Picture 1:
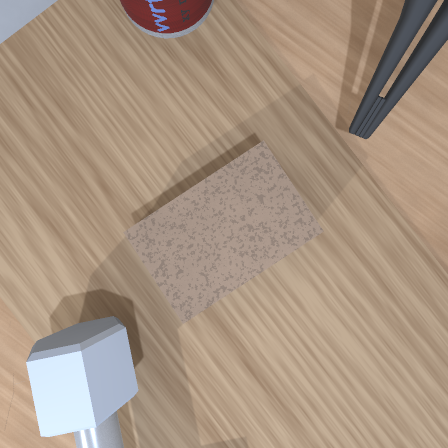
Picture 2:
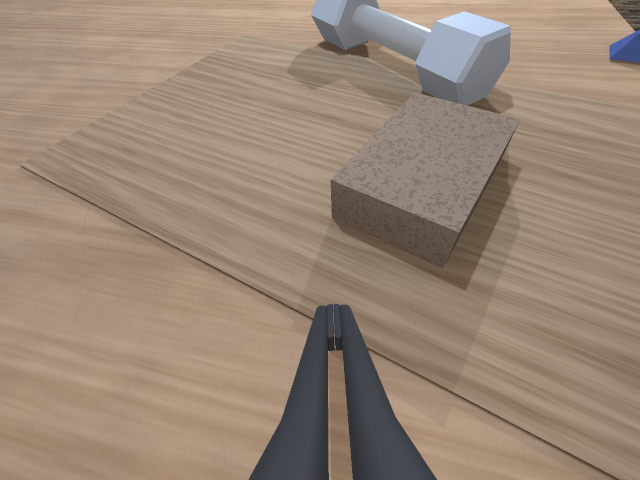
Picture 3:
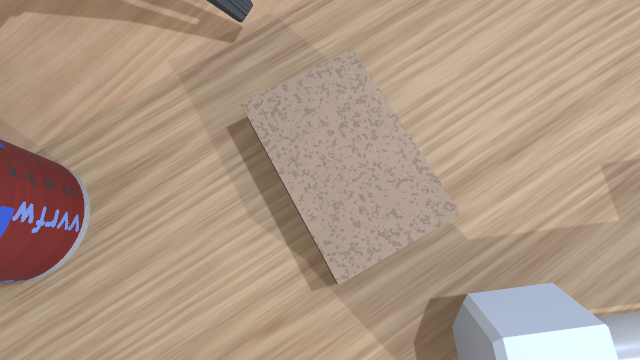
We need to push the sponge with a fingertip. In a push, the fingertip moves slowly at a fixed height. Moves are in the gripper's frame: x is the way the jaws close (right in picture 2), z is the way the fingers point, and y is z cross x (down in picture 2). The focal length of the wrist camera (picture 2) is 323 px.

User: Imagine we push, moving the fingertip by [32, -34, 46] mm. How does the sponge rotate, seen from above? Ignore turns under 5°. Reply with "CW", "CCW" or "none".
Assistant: none
